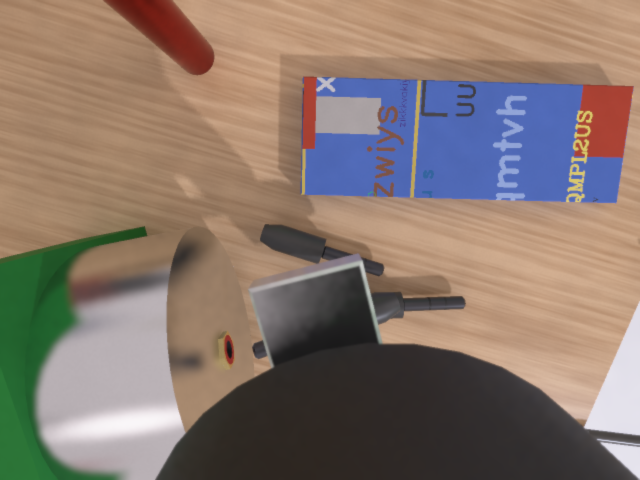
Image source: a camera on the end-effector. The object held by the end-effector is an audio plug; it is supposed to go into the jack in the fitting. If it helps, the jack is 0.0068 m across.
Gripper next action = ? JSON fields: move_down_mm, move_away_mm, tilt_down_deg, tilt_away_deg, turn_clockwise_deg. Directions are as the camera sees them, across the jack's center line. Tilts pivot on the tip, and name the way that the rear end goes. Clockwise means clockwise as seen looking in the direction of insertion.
{"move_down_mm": -2.6, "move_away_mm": -3.1, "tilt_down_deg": 9, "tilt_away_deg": -7, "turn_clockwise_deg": 0}

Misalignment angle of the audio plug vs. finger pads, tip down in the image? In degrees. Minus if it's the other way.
2

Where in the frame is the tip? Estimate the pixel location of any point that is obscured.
x=253, y=352

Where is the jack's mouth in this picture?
x=229, y=349

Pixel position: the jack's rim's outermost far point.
x=231, y=349

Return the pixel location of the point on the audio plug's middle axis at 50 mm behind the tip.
x=374, y=308

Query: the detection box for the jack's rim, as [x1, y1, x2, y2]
[226, 340, 232, 358]

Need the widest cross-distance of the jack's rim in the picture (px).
18 px

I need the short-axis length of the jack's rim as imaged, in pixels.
6 px

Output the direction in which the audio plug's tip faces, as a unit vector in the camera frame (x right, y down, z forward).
[-0.94, 0.31, -0.13]

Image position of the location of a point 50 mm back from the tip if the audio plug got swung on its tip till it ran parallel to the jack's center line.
x=382, y=328

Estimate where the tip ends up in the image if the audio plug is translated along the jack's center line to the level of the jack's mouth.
x=232, y=356
